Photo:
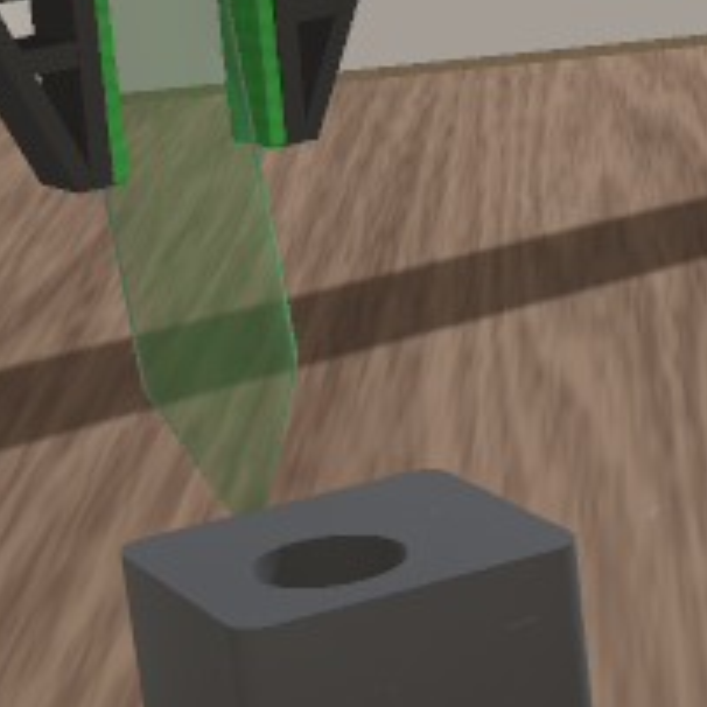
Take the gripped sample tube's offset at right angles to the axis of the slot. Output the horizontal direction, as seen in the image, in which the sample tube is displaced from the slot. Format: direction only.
left

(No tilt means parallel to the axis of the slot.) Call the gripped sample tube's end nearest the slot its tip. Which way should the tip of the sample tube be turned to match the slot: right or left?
Left

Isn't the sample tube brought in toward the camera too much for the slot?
Yes

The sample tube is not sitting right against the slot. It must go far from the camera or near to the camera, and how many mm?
Far from the camera, by 5.4 mm.

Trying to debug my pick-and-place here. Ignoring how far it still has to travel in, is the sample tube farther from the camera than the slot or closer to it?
Closer
